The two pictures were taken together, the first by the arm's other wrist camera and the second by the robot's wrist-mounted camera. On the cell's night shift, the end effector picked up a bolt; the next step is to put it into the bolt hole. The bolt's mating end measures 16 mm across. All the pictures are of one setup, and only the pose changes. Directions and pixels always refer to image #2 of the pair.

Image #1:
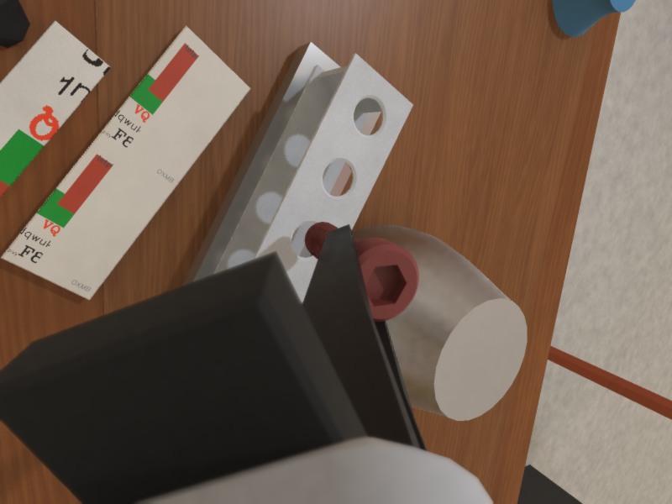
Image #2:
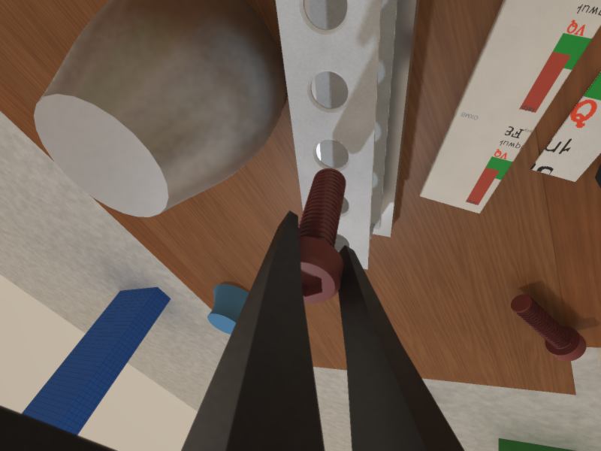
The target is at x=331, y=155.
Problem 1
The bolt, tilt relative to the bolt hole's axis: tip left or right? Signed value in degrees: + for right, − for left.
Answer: -6

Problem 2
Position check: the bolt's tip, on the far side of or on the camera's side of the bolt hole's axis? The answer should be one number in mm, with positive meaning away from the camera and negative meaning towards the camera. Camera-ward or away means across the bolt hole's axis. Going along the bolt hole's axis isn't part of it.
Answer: 1.3

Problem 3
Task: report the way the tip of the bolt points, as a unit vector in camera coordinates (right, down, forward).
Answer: [0.19, -0.66, 0.73]

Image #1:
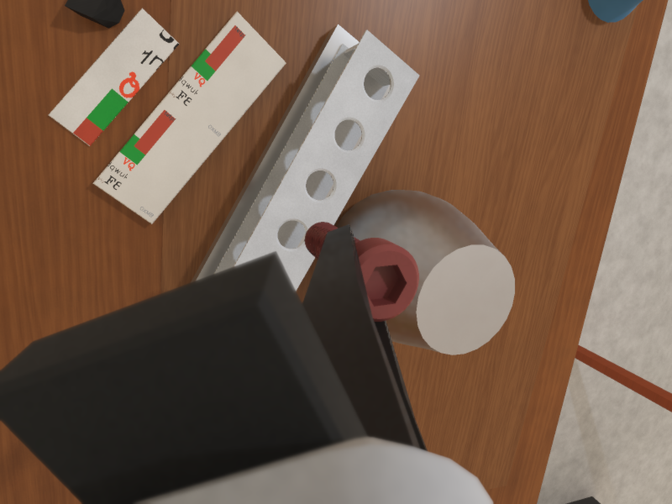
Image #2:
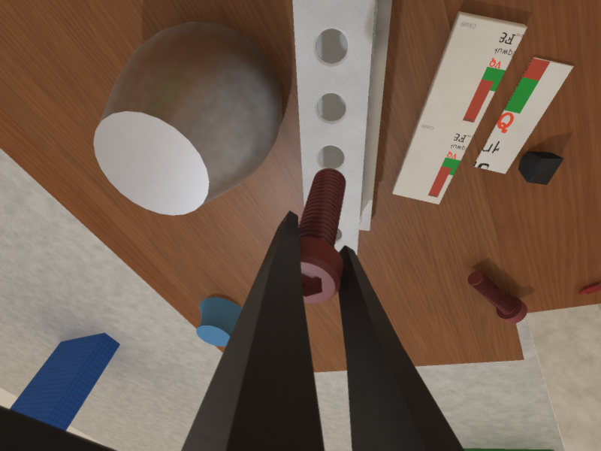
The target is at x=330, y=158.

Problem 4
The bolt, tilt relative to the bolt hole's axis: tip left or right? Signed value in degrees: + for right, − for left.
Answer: 0

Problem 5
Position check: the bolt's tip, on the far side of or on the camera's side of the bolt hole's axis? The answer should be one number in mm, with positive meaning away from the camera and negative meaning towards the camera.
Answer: -25.0

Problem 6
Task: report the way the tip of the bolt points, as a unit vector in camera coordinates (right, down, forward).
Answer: [0.19, -0.66, 0.73]

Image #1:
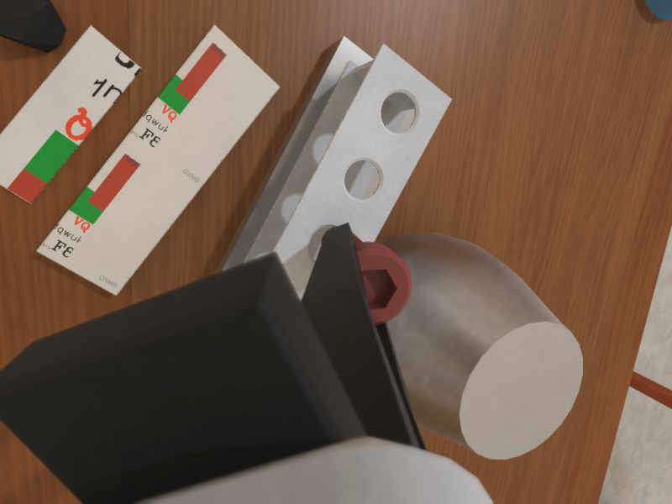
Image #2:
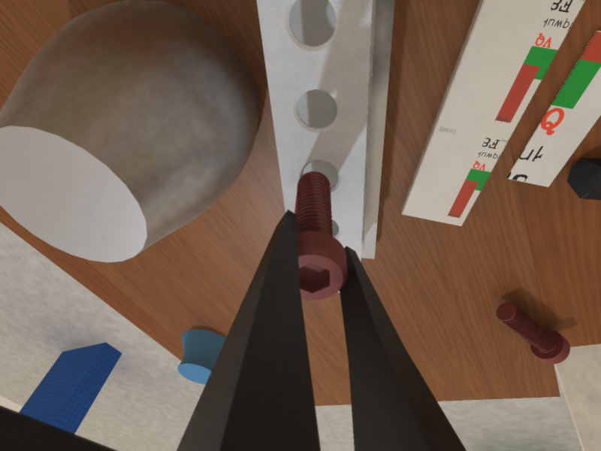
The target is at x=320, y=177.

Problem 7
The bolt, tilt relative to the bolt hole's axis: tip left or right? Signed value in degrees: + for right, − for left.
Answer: -7

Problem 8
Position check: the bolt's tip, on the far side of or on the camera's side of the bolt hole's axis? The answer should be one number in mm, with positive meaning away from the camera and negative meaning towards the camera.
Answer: 4.1

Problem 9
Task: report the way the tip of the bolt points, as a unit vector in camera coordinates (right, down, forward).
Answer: [0.04, -0.61, 0.80]
